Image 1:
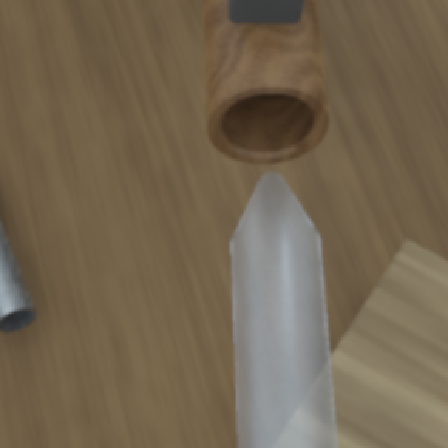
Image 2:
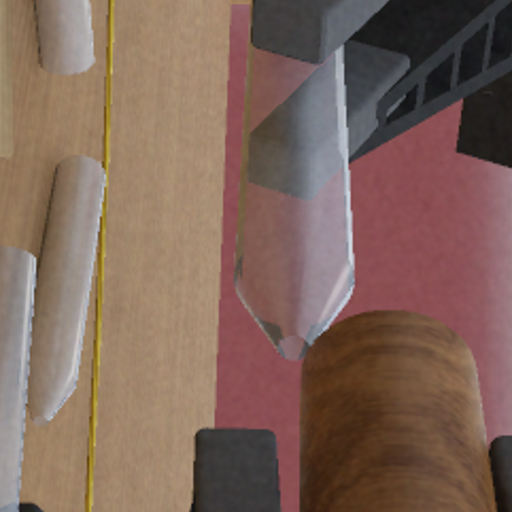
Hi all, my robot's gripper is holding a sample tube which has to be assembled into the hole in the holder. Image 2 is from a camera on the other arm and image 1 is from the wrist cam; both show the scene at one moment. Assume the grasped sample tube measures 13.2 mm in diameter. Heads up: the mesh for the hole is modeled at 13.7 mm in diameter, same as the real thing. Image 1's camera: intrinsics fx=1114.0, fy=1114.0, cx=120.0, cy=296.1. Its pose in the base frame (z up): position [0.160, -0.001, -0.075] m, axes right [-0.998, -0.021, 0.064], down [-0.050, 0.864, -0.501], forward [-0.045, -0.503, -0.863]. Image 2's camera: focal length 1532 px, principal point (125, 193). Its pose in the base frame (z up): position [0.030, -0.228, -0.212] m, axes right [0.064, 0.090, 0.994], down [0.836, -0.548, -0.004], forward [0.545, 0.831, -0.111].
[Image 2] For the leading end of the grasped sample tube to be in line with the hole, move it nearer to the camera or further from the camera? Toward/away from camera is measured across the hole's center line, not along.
Further
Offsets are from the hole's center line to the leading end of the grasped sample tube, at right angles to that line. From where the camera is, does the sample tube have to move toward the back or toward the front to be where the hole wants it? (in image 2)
back
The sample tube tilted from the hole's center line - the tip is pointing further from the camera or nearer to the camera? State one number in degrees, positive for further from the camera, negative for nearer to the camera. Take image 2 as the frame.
0
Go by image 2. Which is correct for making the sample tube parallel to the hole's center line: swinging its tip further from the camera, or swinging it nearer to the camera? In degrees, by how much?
0°
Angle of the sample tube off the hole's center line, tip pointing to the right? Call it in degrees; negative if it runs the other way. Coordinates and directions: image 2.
0
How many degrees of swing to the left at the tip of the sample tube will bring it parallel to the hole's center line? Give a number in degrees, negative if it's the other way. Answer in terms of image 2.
0
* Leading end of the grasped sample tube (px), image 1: (271, 178)
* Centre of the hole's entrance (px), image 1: (267, 127)
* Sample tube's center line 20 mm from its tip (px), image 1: (278, 290)
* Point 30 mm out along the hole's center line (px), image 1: (278, 302)
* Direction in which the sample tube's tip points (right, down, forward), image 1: [0.02, -0.86, 0.51]
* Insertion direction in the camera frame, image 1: [0.02, -0.86, 0.51]
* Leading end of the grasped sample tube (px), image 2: (293, 347)
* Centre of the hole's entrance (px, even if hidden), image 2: (388, 378)
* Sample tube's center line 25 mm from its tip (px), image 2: (294, 212)
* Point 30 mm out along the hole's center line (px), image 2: (377, 214)
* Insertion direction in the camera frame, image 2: [-0.10, 0.55, -0.83]
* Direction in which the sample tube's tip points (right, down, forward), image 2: [-0.09, 0.55, -0.83]
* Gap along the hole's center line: 0.2 cm
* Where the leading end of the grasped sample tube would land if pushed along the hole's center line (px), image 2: (293, 360)
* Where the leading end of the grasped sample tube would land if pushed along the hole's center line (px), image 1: (270, 167)
